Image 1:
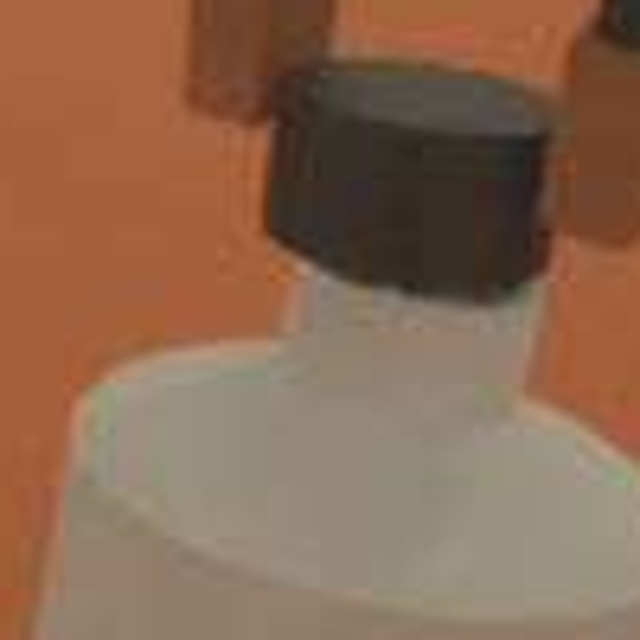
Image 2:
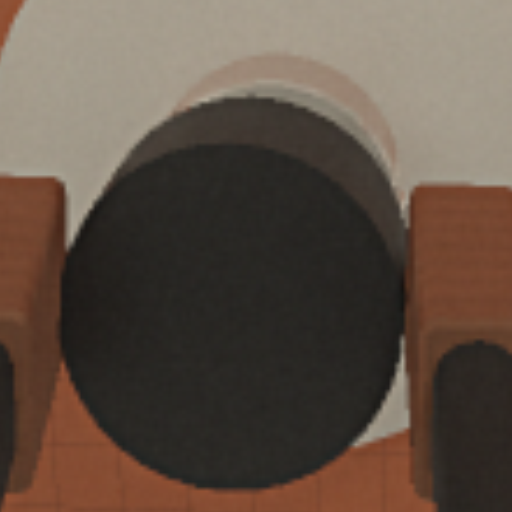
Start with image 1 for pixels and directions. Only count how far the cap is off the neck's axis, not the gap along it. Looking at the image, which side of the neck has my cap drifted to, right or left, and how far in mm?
Left, 2 mm

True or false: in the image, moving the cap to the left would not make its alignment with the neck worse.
False

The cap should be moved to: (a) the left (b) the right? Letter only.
b

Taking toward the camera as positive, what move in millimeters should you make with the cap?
-2 mm

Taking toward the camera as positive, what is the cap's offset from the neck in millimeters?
2 mm

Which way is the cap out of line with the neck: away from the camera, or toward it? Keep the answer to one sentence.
It is out of line toward the camera.

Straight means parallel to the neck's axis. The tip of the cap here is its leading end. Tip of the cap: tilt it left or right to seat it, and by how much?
Left by 3°
